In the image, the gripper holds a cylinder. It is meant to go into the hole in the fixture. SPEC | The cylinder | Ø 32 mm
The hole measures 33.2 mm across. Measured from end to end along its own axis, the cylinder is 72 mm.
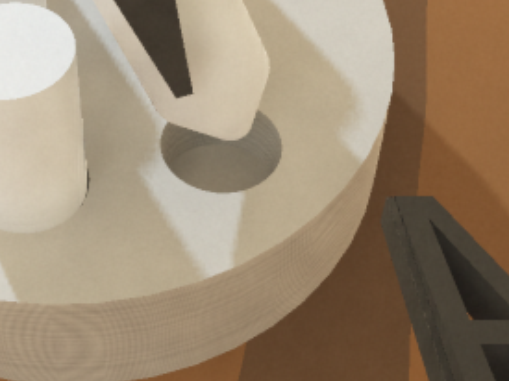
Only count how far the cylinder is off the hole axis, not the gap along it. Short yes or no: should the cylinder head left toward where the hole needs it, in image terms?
Yes
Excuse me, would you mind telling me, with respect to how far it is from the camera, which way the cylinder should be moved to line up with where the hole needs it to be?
Farther from the camera
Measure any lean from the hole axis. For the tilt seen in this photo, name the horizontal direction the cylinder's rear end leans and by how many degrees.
Left, 21°
